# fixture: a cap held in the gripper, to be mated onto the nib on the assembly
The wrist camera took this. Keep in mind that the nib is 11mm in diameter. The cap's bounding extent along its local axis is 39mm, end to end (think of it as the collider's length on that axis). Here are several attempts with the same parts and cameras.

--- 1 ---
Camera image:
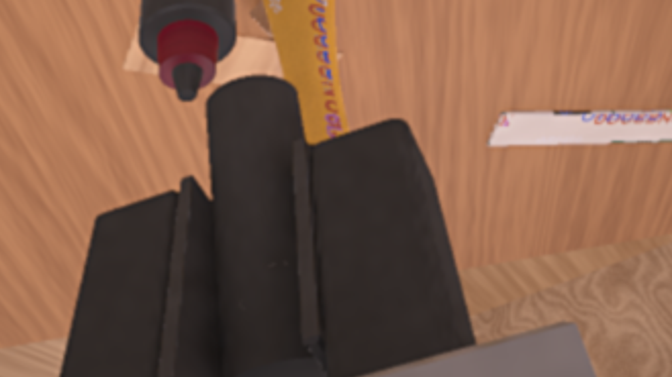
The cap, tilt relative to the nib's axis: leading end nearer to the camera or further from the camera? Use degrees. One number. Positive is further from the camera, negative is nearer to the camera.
-5

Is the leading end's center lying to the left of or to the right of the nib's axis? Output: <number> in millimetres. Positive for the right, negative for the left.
10.4

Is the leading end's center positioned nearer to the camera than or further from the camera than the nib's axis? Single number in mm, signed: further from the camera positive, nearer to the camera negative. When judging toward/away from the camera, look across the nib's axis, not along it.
-4.8
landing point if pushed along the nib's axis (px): (249, 73)
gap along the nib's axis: 5.5 mm

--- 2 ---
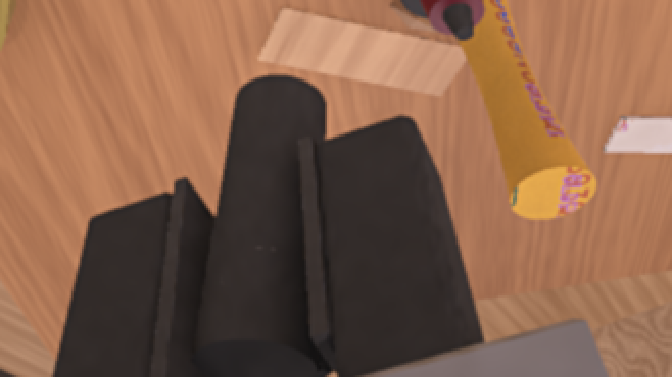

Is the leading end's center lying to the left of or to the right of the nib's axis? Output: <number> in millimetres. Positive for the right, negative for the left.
-32.0
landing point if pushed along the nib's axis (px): (277, 61)
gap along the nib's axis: 9.2 mm

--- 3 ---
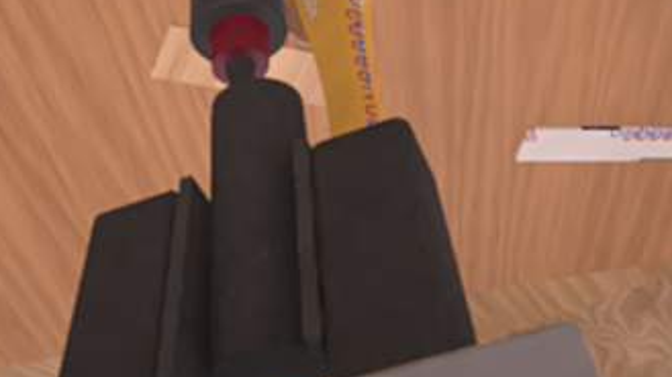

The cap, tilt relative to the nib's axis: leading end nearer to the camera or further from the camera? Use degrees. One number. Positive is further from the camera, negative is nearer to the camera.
0

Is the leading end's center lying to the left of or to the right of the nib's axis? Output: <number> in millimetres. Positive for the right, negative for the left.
2.4

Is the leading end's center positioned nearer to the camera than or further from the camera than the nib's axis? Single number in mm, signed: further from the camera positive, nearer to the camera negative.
-1.0
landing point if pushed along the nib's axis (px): (255, 84)
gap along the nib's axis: 4.6 mm

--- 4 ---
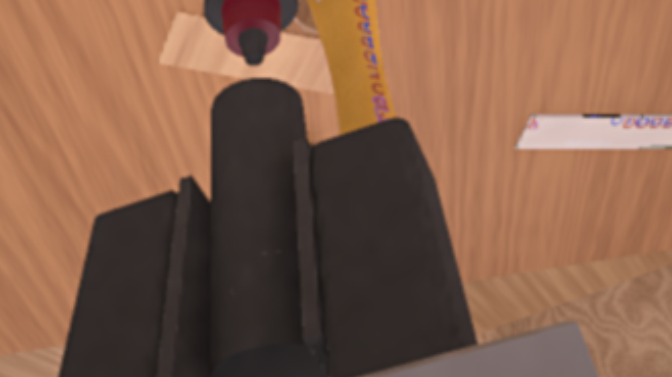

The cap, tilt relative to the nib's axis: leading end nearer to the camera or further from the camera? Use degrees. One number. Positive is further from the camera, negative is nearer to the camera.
0

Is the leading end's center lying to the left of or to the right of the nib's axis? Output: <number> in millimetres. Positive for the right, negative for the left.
0.0

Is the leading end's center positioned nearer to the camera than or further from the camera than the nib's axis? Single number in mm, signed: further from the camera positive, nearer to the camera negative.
0.0
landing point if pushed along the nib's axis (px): (254, 59)
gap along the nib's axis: 10.0 mm

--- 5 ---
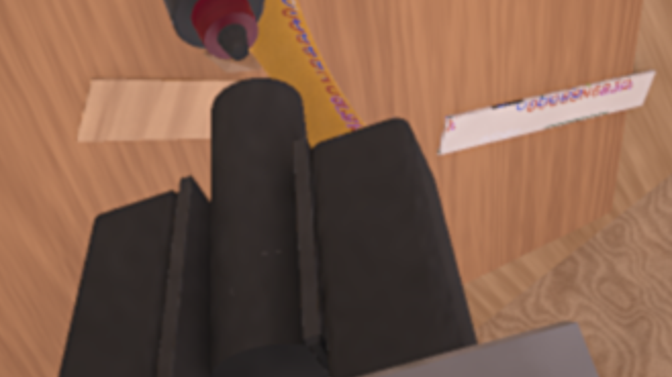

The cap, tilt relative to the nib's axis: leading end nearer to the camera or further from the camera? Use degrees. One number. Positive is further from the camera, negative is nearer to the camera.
-2

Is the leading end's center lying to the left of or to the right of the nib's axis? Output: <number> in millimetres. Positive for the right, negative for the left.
-1.2

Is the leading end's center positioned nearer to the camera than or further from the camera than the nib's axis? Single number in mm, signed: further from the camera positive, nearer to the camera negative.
2.3
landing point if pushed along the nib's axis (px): (238, 65)
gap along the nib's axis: 10.5 mm

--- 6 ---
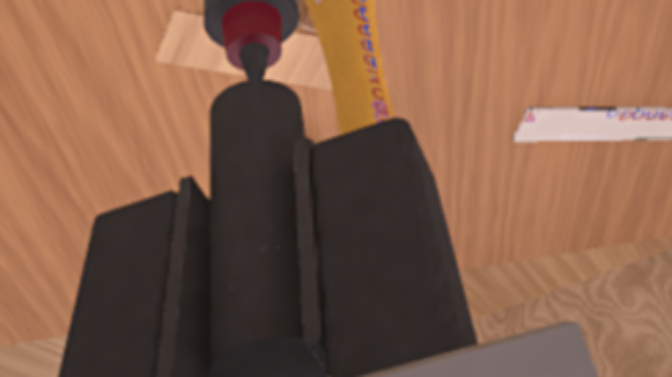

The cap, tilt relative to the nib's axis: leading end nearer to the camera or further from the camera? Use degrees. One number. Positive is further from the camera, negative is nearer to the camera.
4

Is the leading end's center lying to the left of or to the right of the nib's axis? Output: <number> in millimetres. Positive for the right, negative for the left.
-0.4

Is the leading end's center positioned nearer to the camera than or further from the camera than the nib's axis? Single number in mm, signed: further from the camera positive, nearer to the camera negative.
-0.4
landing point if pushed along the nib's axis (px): (253, 73)
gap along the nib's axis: 7.4 mm
